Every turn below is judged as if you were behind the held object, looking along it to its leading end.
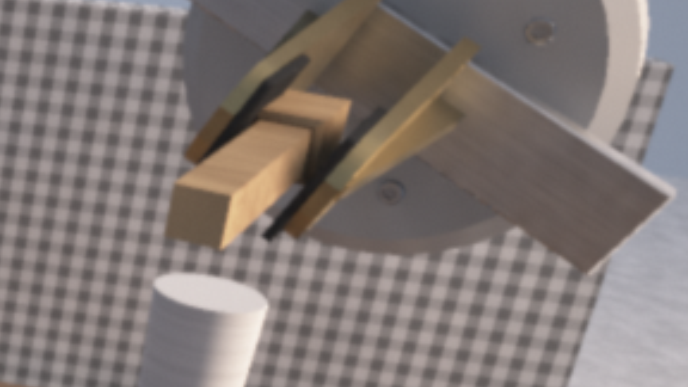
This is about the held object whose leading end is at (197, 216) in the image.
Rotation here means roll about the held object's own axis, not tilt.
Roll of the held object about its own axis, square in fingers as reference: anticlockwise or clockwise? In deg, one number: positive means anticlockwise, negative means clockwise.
-26
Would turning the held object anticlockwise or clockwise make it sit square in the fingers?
anticlockwise
